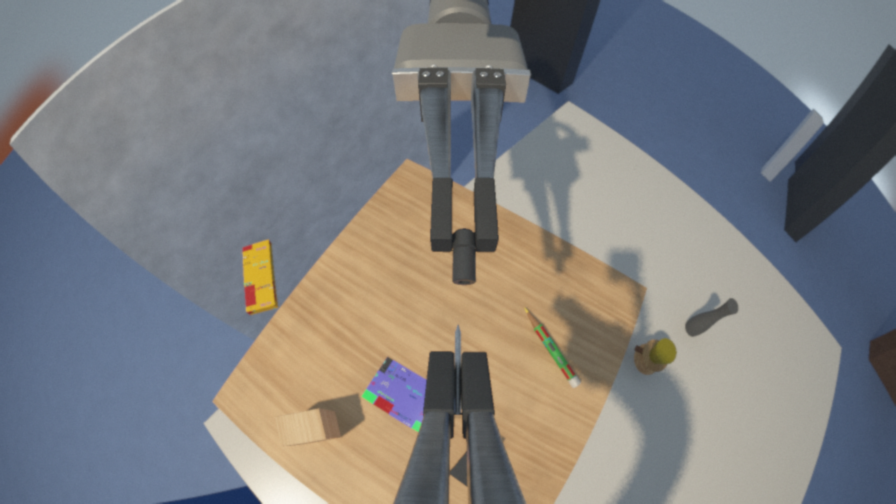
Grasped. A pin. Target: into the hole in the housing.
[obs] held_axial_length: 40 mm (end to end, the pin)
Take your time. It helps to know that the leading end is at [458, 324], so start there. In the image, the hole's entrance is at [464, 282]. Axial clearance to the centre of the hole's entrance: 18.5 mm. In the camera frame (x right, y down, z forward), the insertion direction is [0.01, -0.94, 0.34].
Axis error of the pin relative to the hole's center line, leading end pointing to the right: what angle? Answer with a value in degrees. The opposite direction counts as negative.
0
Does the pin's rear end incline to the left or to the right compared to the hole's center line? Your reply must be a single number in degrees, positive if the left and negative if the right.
0
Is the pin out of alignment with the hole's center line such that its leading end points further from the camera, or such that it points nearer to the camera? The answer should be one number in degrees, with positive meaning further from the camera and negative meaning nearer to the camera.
21
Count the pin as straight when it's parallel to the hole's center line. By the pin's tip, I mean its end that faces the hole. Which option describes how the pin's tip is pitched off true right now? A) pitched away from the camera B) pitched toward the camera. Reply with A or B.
A
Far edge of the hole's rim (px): [464, 284]
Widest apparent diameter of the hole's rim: 11 px
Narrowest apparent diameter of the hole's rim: 3 px
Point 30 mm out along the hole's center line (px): [464, 351]
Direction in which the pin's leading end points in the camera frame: [0.02, -0.76, 0.65]
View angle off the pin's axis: 61 degrees
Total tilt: 21 degrees
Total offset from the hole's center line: 2.9 mm
